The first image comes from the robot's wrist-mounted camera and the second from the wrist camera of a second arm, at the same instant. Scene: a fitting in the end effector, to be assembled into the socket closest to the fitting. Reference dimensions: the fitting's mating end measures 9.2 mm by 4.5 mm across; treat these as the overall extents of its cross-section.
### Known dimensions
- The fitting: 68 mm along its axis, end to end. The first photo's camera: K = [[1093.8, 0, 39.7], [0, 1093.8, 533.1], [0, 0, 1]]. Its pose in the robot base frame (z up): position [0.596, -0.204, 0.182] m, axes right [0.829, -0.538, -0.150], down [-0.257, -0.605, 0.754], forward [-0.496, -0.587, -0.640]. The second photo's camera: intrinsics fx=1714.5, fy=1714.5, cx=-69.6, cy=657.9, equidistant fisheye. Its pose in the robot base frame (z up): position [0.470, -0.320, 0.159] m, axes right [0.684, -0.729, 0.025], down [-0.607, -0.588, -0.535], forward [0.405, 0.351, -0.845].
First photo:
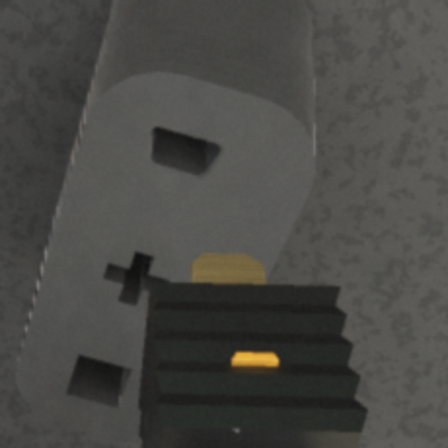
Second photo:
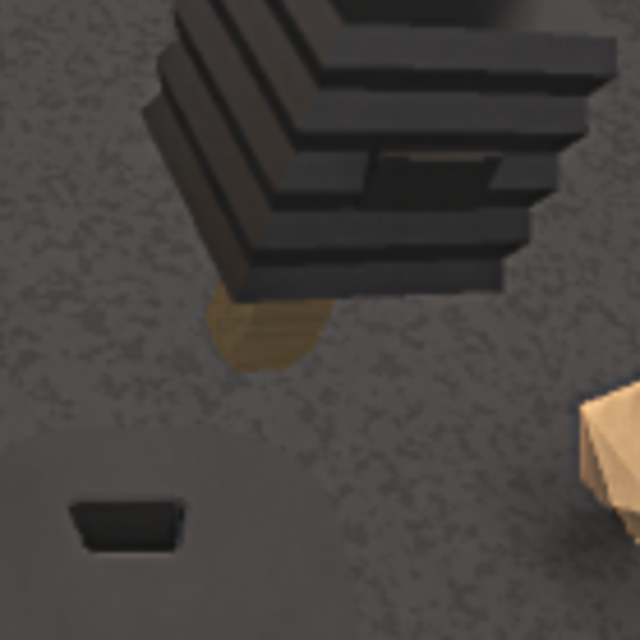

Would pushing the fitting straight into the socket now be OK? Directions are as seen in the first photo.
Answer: No. Swing the fitting's tail end 6.5° to the left, pivoting on its tip. Roll it 12.7° clockwise, as seen from its tail end. Shift the fitting 7.0 mm to the left and 2.1 mm toward the viewer. Then slide it straight in.
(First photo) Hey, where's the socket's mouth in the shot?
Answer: (181, 154)
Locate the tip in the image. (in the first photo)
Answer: (223, 263)
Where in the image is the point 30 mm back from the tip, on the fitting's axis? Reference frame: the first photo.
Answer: (242, 427)
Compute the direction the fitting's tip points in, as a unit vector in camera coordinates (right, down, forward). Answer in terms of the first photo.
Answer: [0.04, -0.77, 0.63]
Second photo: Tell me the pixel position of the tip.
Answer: (256, 357)
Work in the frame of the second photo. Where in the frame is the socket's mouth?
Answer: (129, 524)
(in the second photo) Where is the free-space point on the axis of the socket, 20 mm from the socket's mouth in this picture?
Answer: (159, 371)
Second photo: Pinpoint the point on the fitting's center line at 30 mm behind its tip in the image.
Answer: (379, 55)
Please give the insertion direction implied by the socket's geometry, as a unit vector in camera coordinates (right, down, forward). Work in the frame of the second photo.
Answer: [-0.03, 0.53, 0.84]
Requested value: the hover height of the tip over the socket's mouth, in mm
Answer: 22.2 mm
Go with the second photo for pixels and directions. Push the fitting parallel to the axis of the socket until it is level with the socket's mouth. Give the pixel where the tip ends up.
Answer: (212, 527)
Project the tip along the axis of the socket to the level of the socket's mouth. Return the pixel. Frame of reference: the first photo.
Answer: (230, 170)
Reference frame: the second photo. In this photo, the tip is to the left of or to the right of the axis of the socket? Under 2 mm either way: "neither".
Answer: right
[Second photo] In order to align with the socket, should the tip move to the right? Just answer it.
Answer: no
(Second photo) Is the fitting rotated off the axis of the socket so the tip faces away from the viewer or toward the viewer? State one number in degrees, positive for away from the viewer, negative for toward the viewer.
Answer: -2.4
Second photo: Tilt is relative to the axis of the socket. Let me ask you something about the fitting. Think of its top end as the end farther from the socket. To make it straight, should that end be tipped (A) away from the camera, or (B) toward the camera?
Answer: B
